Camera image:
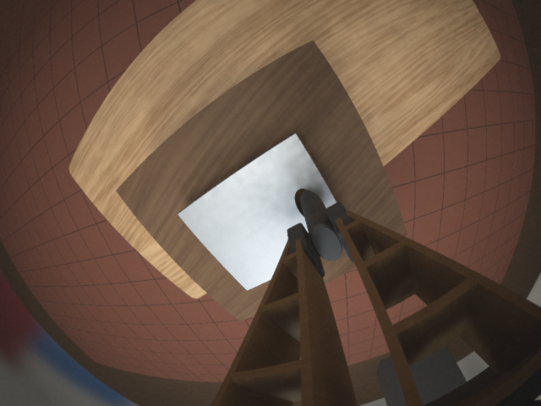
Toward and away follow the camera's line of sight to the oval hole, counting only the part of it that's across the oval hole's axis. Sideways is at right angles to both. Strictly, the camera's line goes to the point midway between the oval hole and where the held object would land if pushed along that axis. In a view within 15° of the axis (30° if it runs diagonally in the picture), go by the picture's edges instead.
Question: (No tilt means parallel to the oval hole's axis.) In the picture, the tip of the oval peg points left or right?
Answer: right
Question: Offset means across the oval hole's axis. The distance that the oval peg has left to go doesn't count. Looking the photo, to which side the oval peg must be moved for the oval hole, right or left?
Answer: Left
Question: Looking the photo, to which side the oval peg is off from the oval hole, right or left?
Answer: Right
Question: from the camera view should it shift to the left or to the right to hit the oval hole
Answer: to the left
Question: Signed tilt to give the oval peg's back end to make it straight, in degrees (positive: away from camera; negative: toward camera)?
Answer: -3.5°
